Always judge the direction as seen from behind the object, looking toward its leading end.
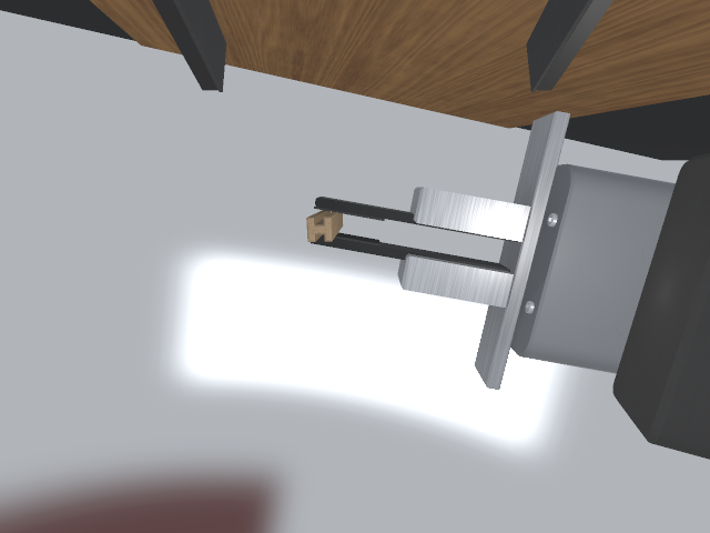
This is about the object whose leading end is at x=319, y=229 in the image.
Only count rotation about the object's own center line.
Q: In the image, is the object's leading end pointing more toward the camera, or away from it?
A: toward

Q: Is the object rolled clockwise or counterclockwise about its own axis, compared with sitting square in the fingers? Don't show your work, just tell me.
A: clockwise
